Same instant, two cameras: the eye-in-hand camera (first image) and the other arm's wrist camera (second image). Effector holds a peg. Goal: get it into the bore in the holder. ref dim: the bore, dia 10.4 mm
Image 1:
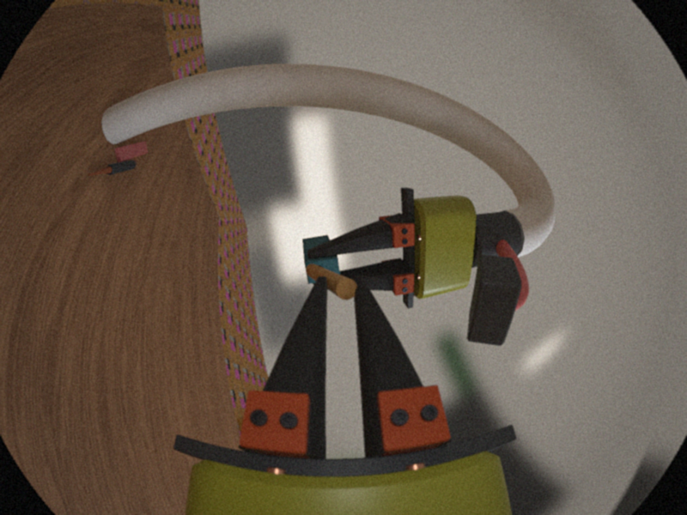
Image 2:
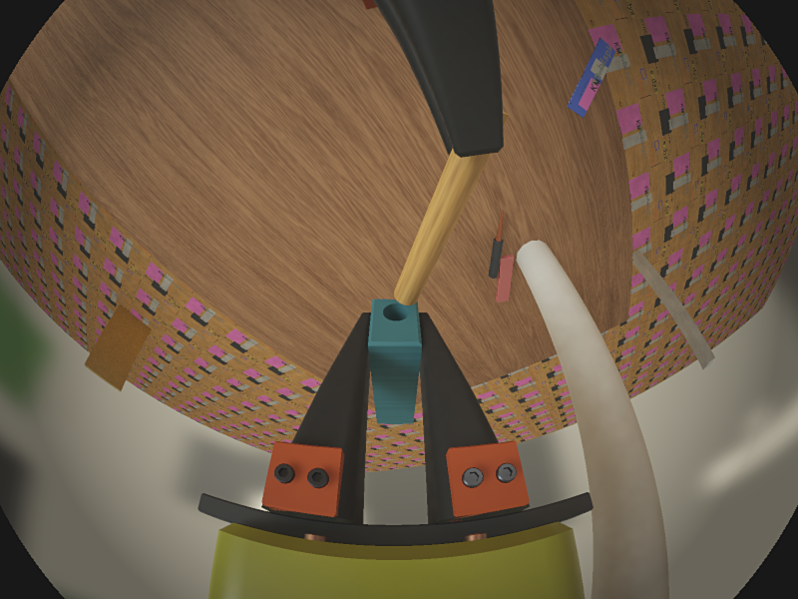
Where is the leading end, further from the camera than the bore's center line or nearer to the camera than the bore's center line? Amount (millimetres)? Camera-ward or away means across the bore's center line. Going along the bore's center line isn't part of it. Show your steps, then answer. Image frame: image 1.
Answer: Image 1: leading end at (312, 270), bore at (317, 271)
Image 2: leading end at (405, 295), bore at (396, 312)
Let g be the gap along the axis, d the offset away from image 1's camera, and s the offset to the right in image 1
s ≈ -4.0 mm
In image 1 it looks -1.6 mm out along the axis: 0.41 g + 0.91 d + 0.02 s = -1.6
In image 2 it looks 6.4 mm out along the axis: 0.75 g - 0.01 d - 0.66 s = 6.4
Solving: g = 5.0 mm, d = -3.9 mm
Answer: Nearer, 3.9 mm

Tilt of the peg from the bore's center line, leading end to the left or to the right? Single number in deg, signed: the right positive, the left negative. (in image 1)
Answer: -11

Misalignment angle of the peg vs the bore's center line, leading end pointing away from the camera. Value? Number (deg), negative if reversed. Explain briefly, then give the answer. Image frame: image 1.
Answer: Leading end at (312, 270)
50 mm back along its center line: (331, 281)
If it were straight, that would be at (318, 306)
The difference has a component of 20.3 px nearer to the camera
At about 1.58 px/mm, that's 20.3 / 1.58 = 12.8 mm
Its rear end leans asin(12.8 / 50) = 15° that way, so its leading end points further from the camera
Answer: +15

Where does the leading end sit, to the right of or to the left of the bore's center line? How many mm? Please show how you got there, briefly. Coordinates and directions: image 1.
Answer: Leading end at (312, 270), bore at (317, 271)
Gap along the axis ≈ 4.9 mm
Pushed straight in, it lands at (311, 267)
Its miss has a component of 5.3 px to the left
Scale that way ≈ 1.31 px/mm
Offset = 5.3 / 1.31 = 4.0 mm
Answer: Left, 4.0 mm
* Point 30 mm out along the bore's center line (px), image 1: (321, 290)
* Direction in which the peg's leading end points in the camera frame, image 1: [-0.33, -0.06, 0.94]
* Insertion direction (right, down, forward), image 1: [-0.18, -0.35, 0.92]
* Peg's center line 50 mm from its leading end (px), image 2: (456, 183)
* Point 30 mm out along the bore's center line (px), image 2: (396, 243)
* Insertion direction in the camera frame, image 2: [-0.01, 0.78, 0.63]
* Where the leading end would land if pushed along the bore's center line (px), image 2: (405, 305)

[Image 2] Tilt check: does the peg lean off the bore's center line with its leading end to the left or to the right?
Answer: Left

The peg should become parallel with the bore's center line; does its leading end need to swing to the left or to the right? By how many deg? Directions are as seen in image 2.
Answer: Right, 15°

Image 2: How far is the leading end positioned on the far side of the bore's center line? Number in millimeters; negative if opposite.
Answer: +4.2

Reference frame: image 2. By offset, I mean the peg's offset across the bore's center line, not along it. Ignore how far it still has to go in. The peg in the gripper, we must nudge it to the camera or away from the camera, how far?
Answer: To the camera, 4.2 mm.
